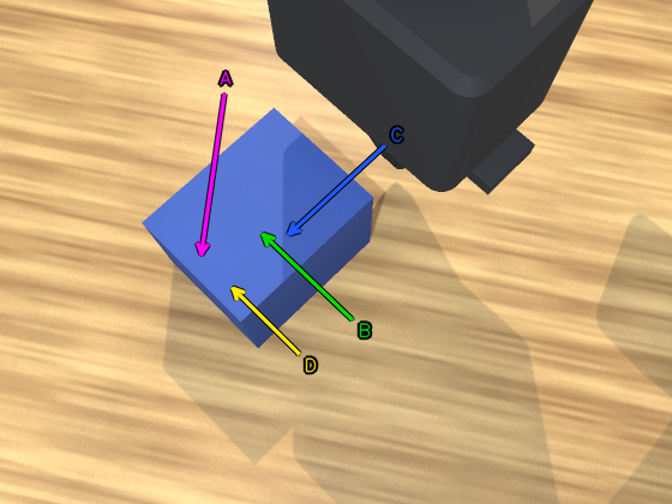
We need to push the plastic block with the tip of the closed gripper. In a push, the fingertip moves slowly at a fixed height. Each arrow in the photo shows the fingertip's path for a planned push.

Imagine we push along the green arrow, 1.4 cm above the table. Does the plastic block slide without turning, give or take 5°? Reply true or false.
true
